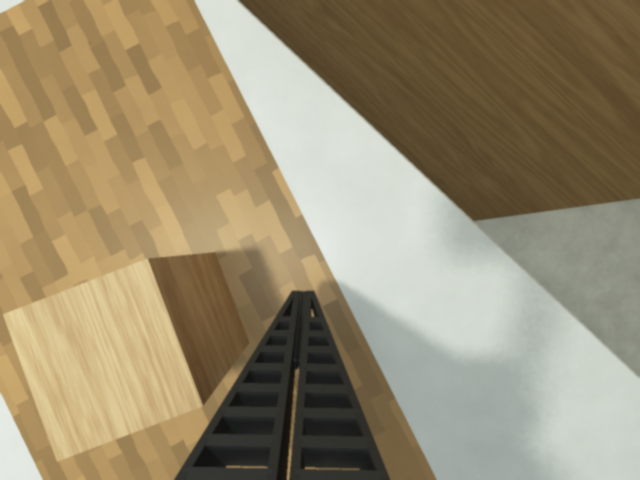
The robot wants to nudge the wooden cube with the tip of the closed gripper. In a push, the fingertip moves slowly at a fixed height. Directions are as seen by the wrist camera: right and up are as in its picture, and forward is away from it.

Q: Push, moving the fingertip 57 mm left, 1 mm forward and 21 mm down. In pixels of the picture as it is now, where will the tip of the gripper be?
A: [193, 335]

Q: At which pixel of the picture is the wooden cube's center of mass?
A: [155, 331]

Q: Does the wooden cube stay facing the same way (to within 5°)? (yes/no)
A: no

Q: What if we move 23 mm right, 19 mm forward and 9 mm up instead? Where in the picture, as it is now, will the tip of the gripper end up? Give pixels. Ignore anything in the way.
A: [344, 273]

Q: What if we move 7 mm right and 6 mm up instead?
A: [316, 283]

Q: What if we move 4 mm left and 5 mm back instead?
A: [295, 297]
